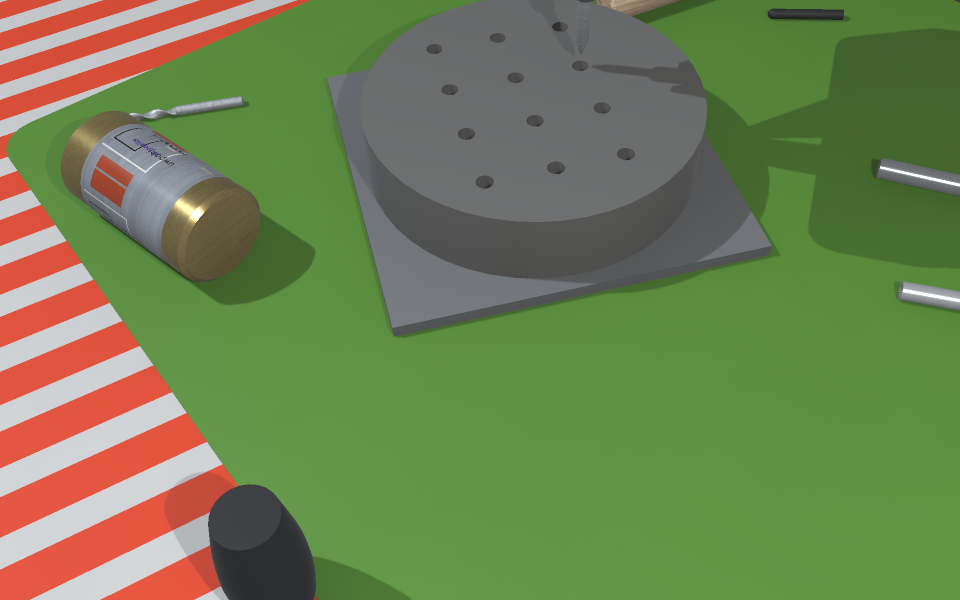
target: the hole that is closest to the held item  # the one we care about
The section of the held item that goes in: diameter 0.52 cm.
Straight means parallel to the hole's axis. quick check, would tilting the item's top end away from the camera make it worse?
no
